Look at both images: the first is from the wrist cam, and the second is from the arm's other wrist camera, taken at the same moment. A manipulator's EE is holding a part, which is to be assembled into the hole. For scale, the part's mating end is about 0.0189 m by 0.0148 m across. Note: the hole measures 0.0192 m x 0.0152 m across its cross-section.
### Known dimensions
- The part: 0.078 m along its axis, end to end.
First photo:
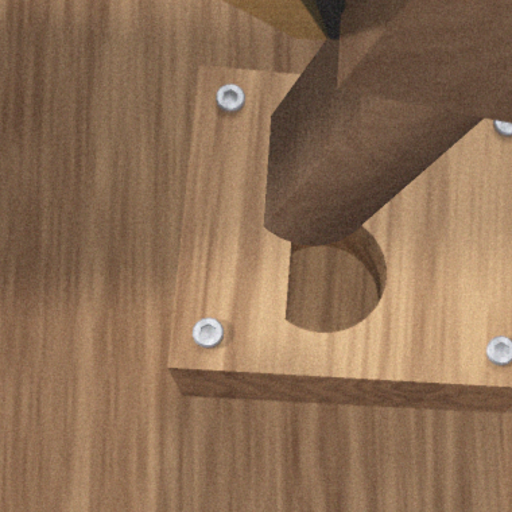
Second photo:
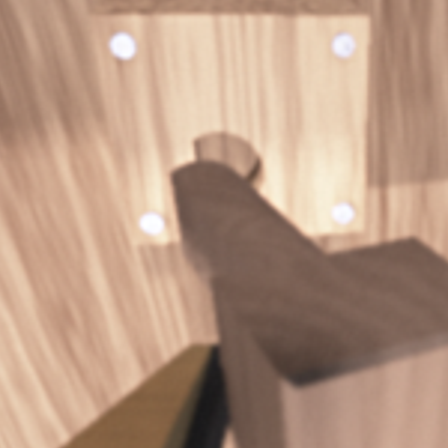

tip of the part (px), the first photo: (306, 177)
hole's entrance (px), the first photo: (325, 272)
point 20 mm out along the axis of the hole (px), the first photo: (329, 236)
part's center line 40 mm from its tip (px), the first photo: (420, 52)
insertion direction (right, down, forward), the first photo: [-0.16, 0.27, 0.95]
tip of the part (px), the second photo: (203, 209)
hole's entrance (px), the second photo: (221, 173)
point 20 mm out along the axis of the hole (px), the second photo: (224, 207)
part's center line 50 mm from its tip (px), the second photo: (307, 330)
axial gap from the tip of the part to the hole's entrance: 31.3 mm
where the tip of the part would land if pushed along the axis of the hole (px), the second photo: (203, 154)
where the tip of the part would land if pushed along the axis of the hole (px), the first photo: (303, 243)

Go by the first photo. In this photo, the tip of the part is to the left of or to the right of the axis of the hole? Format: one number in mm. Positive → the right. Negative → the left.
-3.7

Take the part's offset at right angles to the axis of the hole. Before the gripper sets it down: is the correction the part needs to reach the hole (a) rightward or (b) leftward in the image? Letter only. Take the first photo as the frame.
a

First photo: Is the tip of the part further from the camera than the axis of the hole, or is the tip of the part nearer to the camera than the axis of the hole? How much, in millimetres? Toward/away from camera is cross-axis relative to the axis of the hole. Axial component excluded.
further, 4.4 mm

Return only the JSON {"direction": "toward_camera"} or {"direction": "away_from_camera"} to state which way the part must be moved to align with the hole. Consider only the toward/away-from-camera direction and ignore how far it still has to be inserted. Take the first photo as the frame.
{"direction": "toward_camera"}

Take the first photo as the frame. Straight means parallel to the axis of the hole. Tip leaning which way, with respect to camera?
Toward the camera.

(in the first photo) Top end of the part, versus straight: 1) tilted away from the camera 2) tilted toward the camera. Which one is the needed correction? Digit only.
2

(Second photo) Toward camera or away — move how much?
4.3 mm away from the camera.

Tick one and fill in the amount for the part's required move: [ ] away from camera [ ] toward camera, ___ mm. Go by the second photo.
Away from camera, 4.3 mm
